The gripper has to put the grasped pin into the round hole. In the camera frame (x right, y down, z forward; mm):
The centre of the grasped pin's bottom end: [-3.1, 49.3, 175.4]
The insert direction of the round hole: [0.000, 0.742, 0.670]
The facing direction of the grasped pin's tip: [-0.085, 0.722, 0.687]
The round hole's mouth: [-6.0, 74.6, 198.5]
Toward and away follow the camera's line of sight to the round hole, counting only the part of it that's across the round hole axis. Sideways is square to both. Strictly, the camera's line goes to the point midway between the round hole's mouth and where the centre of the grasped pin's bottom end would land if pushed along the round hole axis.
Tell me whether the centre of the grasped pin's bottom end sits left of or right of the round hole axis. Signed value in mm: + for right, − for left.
3.0
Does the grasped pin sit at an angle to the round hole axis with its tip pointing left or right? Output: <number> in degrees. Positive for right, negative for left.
-5
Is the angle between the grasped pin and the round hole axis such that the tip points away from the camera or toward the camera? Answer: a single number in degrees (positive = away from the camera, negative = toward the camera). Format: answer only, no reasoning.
2
